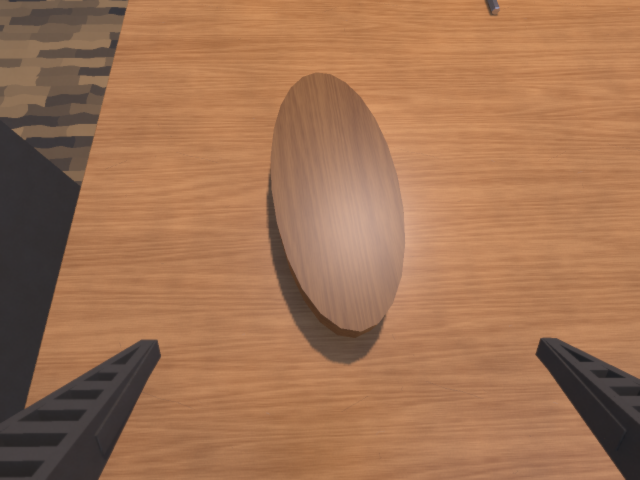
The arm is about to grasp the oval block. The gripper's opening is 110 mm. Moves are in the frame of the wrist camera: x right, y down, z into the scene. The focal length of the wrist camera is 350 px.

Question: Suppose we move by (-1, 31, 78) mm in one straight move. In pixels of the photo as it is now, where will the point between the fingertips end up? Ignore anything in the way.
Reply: (335, 361)

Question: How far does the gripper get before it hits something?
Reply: All the way
